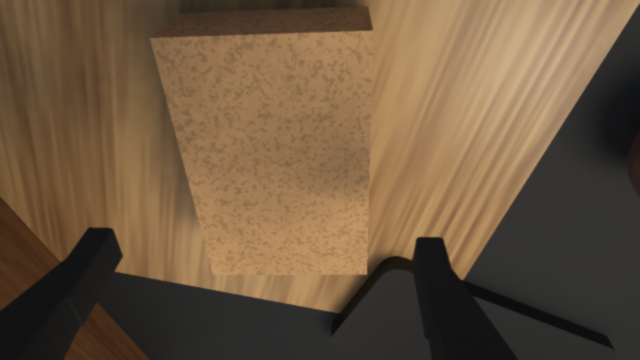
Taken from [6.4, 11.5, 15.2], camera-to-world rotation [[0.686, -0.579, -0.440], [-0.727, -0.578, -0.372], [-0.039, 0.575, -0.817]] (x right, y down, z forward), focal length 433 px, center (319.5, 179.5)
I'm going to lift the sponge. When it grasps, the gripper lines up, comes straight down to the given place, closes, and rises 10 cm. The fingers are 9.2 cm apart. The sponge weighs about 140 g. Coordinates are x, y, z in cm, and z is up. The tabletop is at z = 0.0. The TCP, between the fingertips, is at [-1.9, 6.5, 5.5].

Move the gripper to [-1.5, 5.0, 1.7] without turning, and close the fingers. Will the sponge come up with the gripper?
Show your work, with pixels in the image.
Open fingertips: [197, 191] and [432, 197]
Their height above the table: 1.7 cm
Way in: clear.
The fingers overlap it by 1.1 cm from their tips.
Width at the pads: 6.5 cm
Once gripped, the pads press on it about 5° from head-on.
Weight: about 140 g
Center of mass: [281, 156], 1.6 cm horizontally from the middle of where it's gripped
The pads can hold that.
Answer: Yes.

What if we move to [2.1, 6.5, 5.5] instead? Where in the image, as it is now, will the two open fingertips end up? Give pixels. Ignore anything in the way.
[188, 168] and [528, 176]

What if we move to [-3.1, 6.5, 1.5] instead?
[146, 189] and [376, 195]

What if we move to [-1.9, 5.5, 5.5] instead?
[146, 258] and [433, 267]

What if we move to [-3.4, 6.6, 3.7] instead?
[116, 229] and [372, 236]

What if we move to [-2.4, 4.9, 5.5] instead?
[155, 276] and [432, 285]

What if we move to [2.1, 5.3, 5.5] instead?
[223, 191] and [552, 200]
